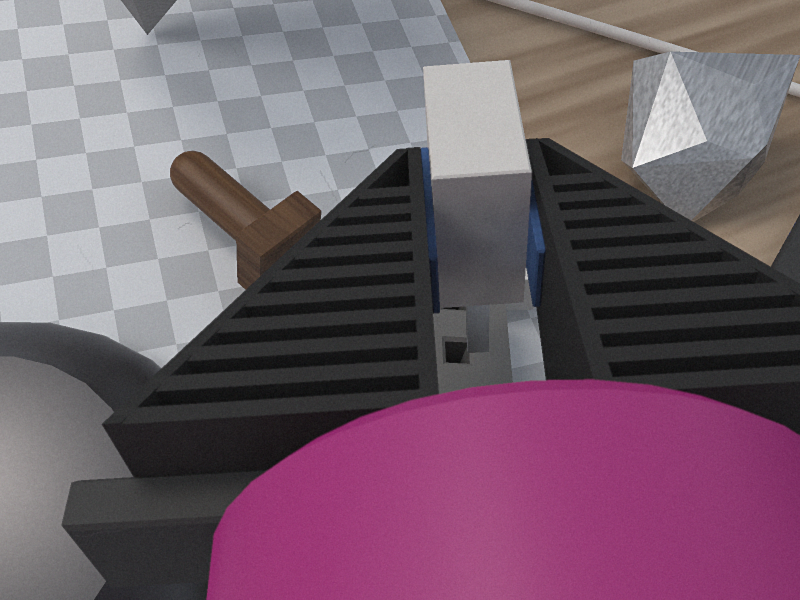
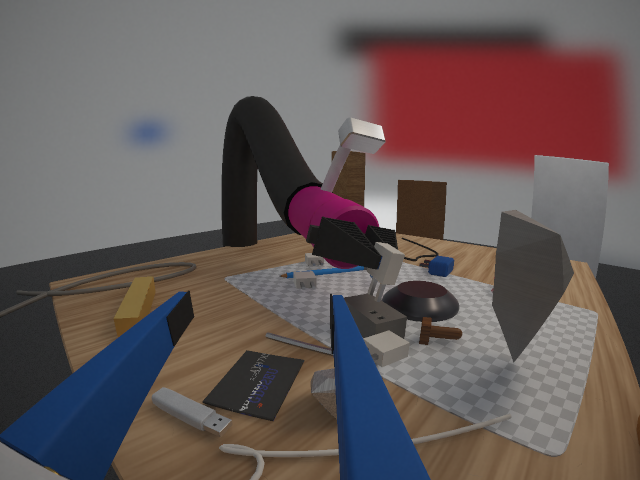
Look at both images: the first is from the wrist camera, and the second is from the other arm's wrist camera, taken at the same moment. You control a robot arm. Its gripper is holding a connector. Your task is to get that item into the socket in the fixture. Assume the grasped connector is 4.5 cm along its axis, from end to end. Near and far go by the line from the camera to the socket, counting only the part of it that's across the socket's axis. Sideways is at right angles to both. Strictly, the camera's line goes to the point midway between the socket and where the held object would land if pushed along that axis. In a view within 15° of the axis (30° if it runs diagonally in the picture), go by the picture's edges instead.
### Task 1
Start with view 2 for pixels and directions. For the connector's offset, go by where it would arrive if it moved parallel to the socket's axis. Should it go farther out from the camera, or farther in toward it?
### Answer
Farther in toward the camera, 5 mm.
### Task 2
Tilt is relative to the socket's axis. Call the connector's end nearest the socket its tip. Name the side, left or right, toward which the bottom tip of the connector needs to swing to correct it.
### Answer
right
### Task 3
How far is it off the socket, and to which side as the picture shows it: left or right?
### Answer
4 mm to the left
